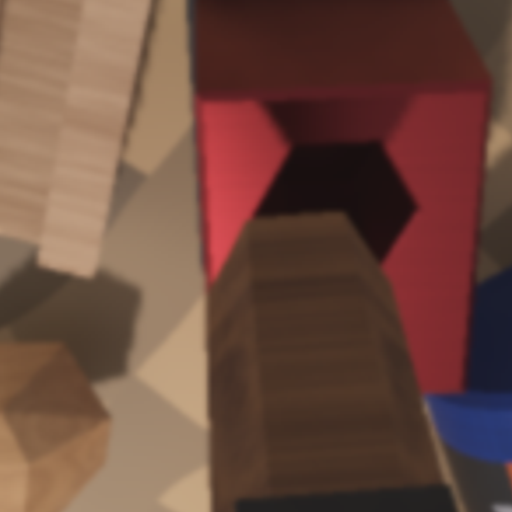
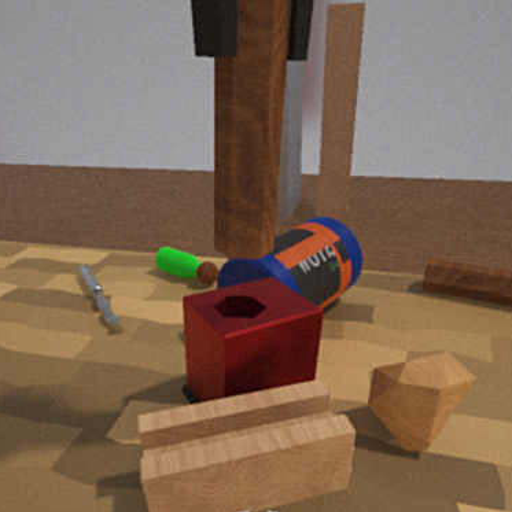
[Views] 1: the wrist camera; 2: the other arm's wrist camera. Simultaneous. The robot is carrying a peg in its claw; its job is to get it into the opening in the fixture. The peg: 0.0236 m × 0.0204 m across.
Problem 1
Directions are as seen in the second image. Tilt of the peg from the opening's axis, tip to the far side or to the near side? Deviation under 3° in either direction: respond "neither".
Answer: neither

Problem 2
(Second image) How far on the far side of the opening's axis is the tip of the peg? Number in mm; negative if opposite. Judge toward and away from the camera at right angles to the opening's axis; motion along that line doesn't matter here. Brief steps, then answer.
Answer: The second image: tip at (243, 250), opening at (239, 306)
The first image: tip at (297, 288), opening at (336, 214)
Let g be the gap along the axis, d the offset away from the second image's camera, and s the offset to the right in the second image
s ≈ 1.2 mm
In the second image it looks 21.9 mm out along the axis: 0.89 g + 0.46 d = 21.9
In the first image it looks -6.6 mm across the axis (right is positive): 0.75 d - 0.66 s = -6.6
Solving: g = 28.6 mm, d = -7.7 mm
Answer: -7.7

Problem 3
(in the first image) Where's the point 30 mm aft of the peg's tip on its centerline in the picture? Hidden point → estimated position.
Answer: (316, 418)

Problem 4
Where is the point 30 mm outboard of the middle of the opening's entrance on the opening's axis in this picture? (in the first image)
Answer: (355, 310)

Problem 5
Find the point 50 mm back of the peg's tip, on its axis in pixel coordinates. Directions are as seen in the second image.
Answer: (248, 109)

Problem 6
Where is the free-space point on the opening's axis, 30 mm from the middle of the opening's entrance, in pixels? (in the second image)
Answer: (240, 240)

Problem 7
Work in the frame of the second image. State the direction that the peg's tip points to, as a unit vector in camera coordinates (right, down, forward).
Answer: [-0.05, 0.87, 0.49]

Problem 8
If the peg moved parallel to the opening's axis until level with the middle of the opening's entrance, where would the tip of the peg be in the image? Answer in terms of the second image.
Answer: (242, 314)

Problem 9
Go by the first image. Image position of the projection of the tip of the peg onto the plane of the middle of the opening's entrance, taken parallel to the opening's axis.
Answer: (285, 197)
